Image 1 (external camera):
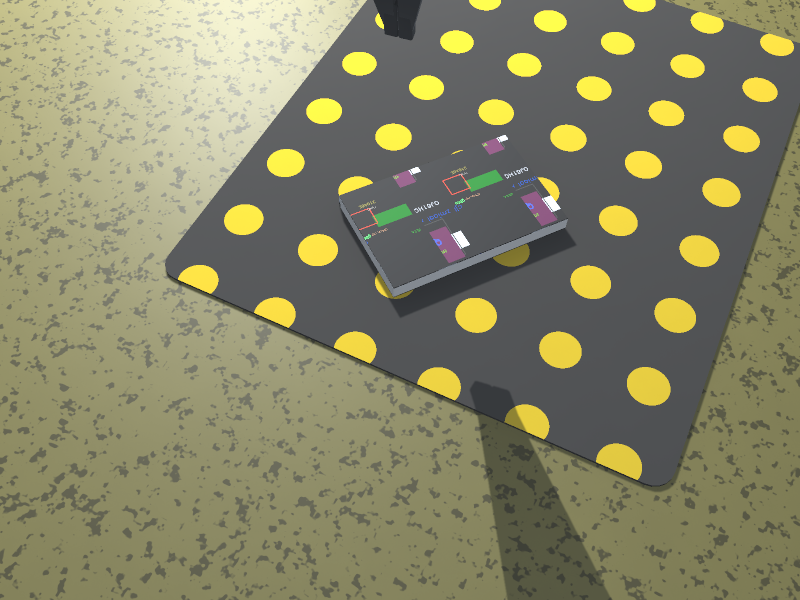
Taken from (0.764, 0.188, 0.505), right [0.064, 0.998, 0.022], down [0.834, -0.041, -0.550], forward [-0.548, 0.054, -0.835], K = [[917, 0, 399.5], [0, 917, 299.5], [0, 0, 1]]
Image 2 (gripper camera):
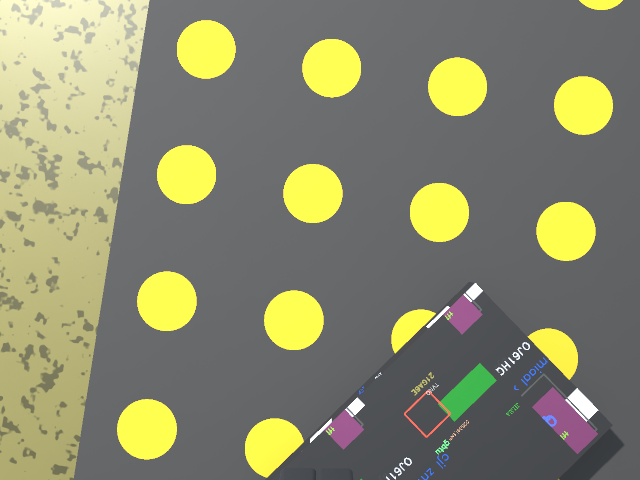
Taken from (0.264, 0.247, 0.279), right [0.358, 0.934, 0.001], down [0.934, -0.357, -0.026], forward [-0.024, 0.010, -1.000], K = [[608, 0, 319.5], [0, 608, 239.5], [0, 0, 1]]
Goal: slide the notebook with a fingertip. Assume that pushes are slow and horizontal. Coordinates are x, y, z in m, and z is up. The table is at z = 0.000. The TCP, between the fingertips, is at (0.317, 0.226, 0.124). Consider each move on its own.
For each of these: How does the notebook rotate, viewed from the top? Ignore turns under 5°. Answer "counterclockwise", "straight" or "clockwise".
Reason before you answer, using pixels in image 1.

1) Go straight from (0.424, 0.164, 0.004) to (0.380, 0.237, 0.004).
Center of mass: (452, 211)
Path: (312, 288) to (418, 231)
The line of the push goes through the center of mass.
That leaves almost no lever to turn it.
Answer: straight

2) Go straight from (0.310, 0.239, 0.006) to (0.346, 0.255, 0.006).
Center of mass: (452, 211)
Path: (414, 154) to (439, 191)
Looking along the push, its line passes 0.001 m left of the center of mass.
That leaves almost no lever to turn it.
Answer: straight
